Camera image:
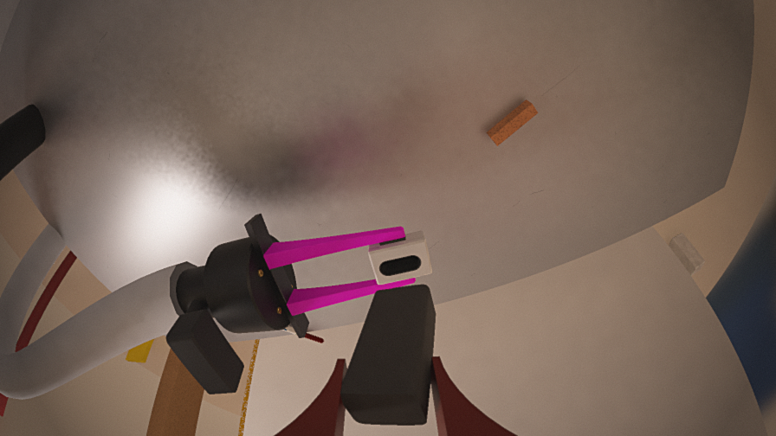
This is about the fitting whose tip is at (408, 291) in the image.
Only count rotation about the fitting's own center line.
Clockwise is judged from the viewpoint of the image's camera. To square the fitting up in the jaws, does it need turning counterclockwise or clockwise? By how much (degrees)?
15° clockwise
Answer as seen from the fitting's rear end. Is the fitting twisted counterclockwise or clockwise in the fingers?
counterclockwise
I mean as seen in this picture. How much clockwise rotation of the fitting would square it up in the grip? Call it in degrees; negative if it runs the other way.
+15
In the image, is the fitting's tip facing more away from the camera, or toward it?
away
